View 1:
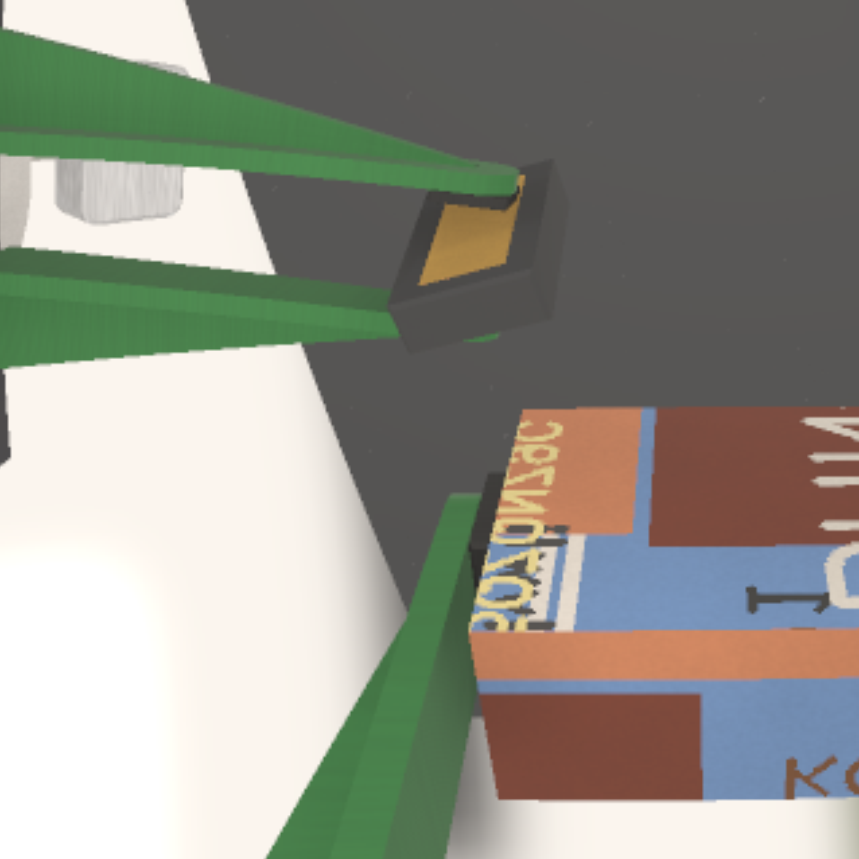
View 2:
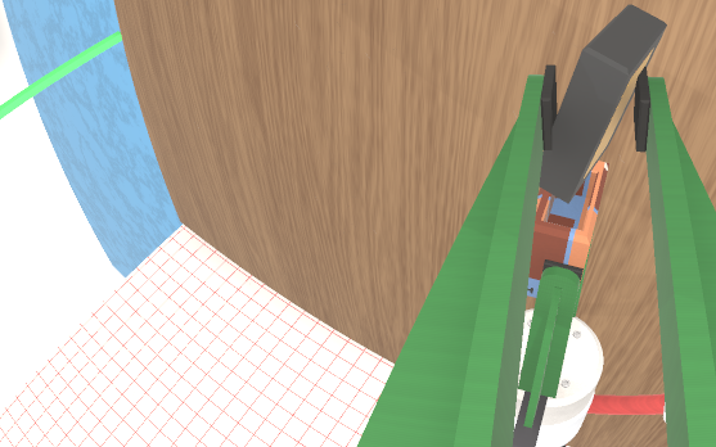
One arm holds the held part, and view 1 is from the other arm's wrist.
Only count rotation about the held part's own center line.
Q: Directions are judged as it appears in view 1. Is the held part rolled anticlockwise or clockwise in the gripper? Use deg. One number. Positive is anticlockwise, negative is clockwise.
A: 24
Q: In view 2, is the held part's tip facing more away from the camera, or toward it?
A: away
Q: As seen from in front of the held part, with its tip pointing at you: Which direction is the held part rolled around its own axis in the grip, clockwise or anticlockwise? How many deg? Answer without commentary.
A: 24° anticlockwise
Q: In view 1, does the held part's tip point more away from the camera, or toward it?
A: toward
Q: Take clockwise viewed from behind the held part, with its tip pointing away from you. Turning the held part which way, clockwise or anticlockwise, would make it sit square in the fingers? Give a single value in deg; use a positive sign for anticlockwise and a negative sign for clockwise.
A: 24
